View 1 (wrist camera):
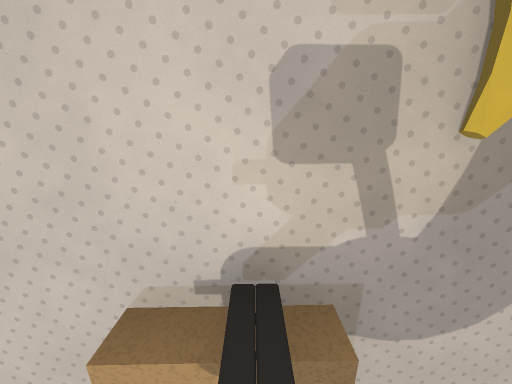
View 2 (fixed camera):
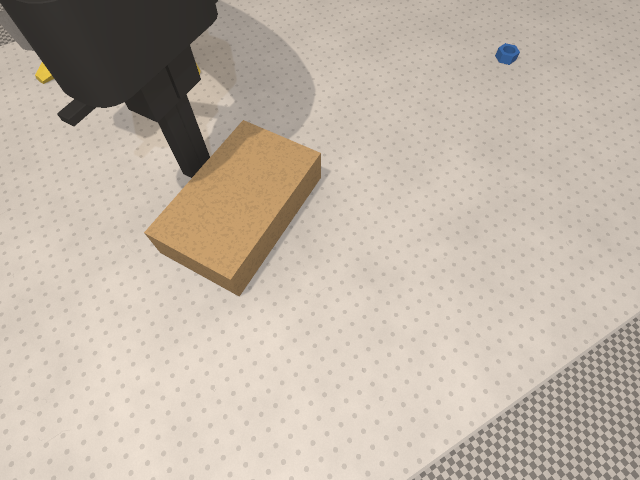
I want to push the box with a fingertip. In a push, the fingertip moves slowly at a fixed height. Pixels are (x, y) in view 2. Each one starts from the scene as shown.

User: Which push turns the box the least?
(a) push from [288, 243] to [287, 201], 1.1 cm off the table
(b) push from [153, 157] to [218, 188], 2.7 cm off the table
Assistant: (b)
